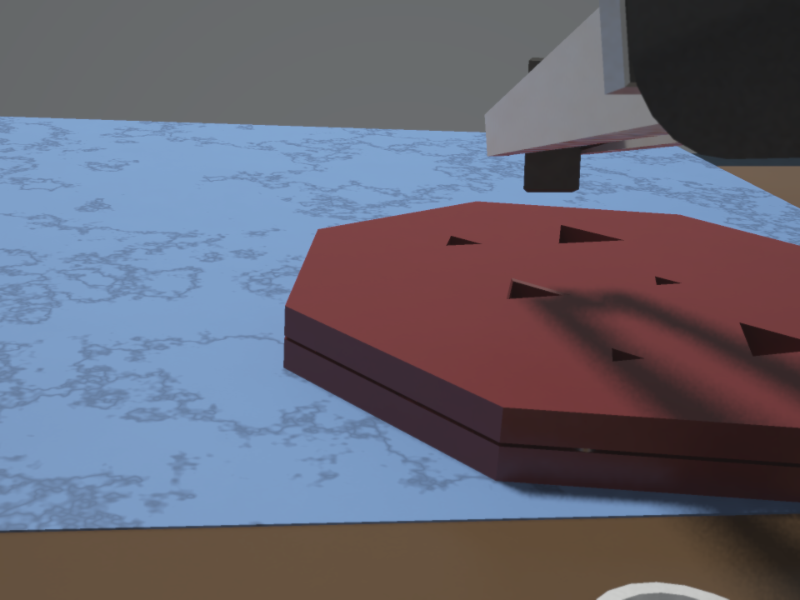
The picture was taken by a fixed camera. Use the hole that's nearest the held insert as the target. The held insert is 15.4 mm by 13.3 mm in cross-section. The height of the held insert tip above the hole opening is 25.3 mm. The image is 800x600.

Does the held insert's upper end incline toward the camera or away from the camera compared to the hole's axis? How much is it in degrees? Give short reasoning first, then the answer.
Leading end at (542, 191)
10 mm back along its center line: (544, 150)
If it were straight, that would be at (546, 151)
The difference has a component of 1.3 px away from the camera
At about 0.75 px/mm, that's 1.3 / 0.75 = 1.7 mm
Its upper end leans asin(1.7 / 10) = 10° that way, so its leading end points toward the camera
Final answer: Away, 10°

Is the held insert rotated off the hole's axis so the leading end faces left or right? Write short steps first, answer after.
Leading end at (542, 191)
10 mm back along its center line: (544, 150)
If it were straight, that would be at (546, 151)
The difference has a component of 2.4 px left
At about 4.1 px/mm, that's 2.4 / 4.1 = 0.6 mm
Its upper end leans asin(0.6 / 10) = 3° that way, so its leading end points right
Final answer: Right

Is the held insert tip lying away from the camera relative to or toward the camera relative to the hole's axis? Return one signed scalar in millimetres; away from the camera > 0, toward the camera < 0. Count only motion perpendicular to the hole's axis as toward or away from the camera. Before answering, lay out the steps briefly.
Leading end at (542, 191), hole at (529, 290)
Gap along the axis ≈ 25.3 mm
Pushed straight in, it lands at (532, 288)
Its miss has a component of 2.5 px away from the camera
Scale that way ≈ 1.21 px/mm
Offset = 2.5 / 1.21 = 2.1 mm
Final answer: 2.1
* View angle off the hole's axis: 72°
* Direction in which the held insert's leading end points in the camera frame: [-0.02, 0.99, 0.15]
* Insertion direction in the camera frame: [-0.06, 0.95, 0.32]
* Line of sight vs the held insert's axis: 87°
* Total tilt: 10°
